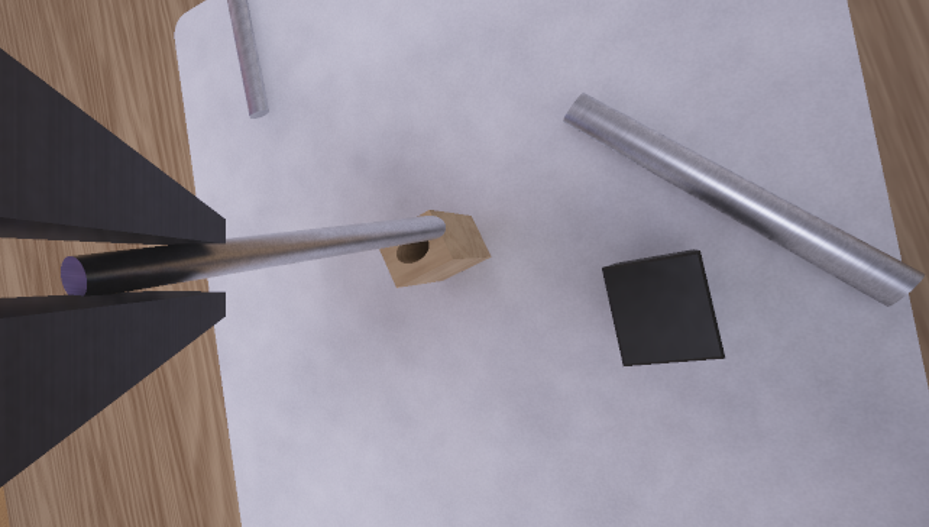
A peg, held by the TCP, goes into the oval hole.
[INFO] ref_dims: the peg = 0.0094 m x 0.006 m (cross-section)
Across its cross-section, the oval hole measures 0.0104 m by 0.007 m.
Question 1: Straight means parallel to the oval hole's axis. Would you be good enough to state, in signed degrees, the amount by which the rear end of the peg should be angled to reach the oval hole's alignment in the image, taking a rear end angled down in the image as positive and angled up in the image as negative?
-6°

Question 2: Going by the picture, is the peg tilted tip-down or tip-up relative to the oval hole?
tip-up

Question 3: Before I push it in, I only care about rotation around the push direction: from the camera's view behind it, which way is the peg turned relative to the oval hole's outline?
Clockwise

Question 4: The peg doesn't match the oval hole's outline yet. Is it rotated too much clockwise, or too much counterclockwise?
It's rotated too much clockwise.

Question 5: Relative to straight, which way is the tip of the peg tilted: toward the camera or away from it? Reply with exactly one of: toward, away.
toward

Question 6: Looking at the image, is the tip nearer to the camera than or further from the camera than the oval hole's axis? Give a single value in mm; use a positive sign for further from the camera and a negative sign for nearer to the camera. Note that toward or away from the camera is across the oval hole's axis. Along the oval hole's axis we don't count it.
-10

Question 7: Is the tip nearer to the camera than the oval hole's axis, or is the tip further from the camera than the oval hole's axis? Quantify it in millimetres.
Nearer, 10 mm

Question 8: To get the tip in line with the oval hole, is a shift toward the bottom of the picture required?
Yes

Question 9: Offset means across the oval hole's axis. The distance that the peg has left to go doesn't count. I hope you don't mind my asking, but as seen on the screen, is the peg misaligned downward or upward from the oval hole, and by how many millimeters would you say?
Upward, 6 mm
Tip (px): [429, 227]
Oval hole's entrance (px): [412, 249]
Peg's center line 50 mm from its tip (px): [271, 250]
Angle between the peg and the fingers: 25°
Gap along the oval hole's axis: 12 mm
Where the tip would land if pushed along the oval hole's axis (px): [447, 229]
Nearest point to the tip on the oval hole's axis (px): [393, 249]
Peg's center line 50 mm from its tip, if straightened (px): [314, 219]
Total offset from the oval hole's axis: 11 mm
